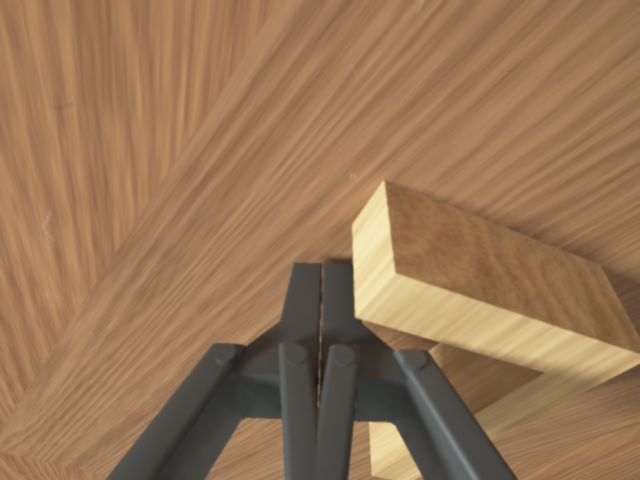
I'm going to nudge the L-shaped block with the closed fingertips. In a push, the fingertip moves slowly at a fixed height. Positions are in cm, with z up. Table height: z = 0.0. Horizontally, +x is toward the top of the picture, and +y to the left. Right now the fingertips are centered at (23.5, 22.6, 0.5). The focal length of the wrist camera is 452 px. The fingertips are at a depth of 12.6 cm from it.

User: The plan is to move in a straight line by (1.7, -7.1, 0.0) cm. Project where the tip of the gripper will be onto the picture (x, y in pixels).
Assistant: (607, 253)

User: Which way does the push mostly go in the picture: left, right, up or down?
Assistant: right

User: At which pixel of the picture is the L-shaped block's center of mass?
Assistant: (468, 356)

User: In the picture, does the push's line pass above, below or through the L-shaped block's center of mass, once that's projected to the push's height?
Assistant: Above it

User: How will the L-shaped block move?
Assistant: It slides, and turns clockwise by about 55° (seen from above).
